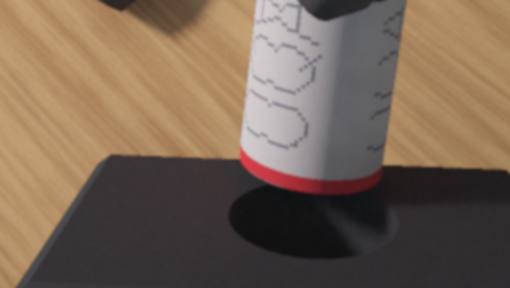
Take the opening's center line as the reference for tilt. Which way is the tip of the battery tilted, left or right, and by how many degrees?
Left, 5 degrees

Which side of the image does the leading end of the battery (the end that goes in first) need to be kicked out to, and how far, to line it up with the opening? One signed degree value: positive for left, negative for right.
-5°

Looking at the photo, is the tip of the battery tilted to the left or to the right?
To the left.

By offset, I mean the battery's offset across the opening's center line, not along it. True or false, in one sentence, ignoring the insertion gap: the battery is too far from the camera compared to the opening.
True, it is too far from the camera.

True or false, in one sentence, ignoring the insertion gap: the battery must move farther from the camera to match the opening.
False, it must not move farther from the camera.

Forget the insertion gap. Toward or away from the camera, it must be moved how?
Toward the camera
